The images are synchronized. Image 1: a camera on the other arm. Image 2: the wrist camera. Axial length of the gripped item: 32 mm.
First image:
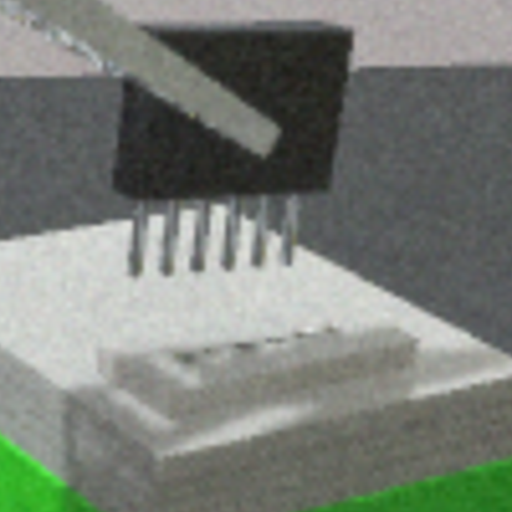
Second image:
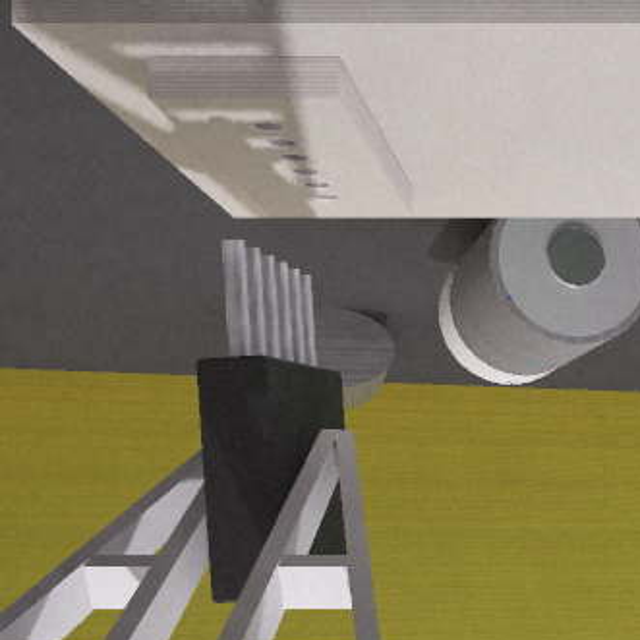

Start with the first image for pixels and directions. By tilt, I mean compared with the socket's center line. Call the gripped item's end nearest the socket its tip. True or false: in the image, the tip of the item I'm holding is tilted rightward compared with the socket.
False
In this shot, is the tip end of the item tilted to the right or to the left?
It's tilted to the left.
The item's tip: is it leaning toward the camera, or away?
toward
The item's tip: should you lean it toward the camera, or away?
away
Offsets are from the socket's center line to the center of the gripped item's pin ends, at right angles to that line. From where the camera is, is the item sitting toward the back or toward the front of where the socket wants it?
front
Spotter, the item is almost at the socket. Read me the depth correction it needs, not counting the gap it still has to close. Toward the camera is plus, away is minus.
-6.5 mm
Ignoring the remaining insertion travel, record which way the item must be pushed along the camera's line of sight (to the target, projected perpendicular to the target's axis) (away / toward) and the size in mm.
Away, 6.5 mm
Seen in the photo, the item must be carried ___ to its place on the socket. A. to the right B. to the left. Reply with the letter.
A
